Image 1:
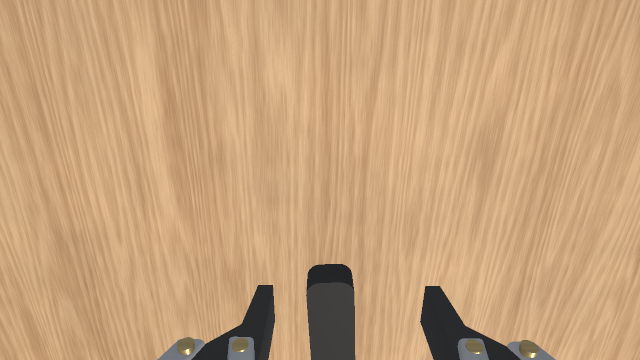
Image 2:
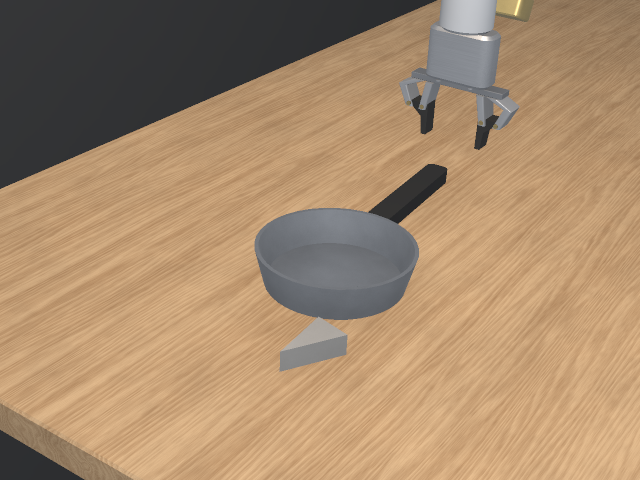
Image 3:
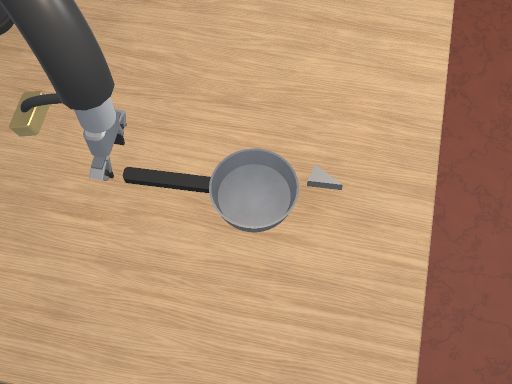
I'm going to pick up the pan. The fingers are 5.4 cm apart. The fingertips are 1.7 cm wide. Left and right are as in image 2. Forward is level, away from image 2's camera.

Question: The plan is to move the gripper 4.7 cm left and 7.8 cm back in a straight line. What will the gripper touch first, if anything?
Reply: Nothing
